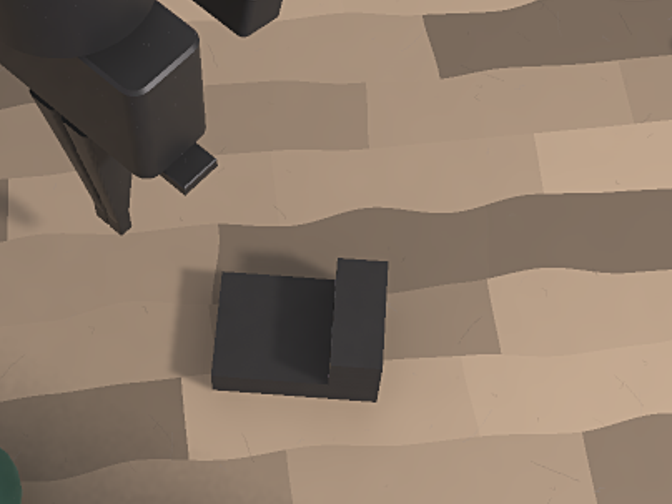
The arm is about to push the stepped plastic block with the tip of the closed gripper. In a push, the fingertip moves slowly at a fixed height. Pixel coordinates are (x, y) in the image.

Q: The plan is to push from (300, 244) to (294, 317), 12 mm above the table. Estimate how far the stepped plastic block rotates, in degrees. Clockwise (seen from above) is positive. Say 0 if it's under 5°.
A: -14
